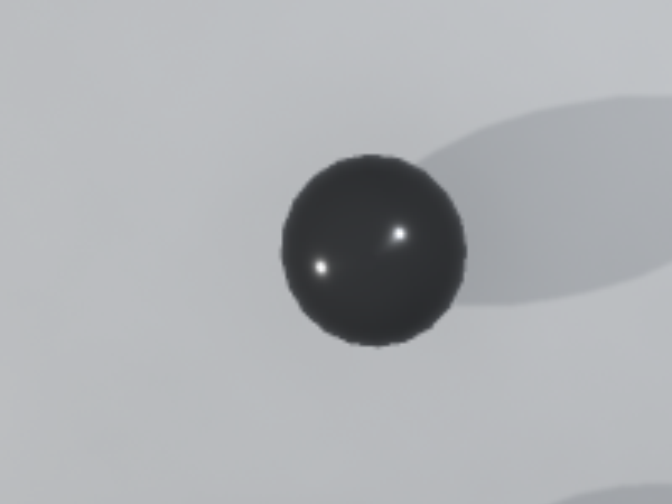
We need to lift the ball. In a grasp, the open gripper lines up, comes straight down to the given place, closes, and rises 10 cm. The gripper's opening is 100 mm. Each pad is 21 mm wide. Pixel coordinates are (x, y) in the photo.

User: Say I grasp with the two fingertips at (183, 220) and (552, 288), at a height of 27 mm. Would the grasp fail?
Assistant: No.
